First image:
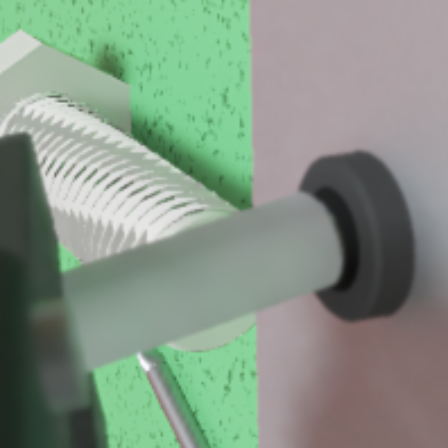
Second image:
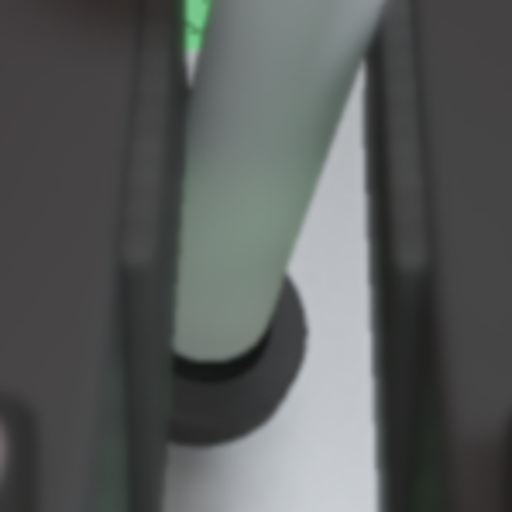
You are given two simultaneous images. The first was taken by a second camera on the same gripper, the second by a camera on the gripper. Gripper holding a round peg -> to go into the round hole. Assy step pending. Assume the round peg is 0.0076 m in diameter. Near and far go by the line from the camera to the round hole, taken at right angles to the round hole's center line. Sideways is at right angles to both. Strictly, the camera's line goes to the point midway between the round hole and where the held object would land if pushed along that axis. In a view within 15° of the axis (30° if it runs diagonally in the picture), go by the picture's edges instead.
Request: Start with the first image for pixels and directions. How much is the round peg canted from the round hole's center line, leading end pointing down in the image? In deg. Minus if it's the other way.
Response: -9
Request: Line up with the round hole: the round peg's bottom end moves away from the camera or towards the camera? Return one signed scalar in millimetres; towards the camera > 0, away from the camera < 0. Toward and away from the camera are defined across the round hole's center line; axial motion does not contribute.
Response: 0.6
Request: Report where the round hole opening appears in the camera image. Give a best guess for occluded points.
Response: (332, 239)
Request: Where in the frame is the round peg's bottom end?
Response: (320, 236)
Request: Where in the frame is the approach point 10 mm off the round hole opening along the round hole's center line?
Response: (214, 258)
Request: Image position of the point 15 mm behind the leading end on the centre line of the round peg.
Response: (151, 295)
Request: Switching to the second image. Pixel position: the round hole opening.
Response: (203, 317)
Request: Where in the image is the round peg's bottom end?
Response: (206, 301)
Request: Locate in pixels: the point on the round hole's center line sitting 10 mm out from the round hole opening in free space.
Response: (245, 235)
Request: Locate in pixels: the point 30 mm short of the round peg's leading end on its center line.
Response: (275, 65)
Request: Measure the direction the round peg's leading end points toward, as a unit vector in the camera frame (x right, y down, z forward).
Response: [-0.14, 0.57, 0.81]
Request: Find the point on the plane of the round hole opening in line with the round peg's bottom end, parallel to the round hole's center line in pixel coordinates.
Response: (204, 306)
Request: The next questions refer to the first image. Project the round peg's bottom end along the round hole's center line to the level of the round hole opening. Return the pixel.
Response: (328, 235)
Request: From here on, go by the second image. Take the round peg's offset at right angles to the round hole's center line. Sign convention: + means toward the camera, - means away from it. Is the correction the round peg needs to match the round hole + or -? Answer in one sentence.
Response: The correction is +.
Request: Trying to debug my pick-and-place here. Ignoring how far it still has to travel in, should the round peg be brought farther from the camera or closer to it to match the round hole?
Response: Closer
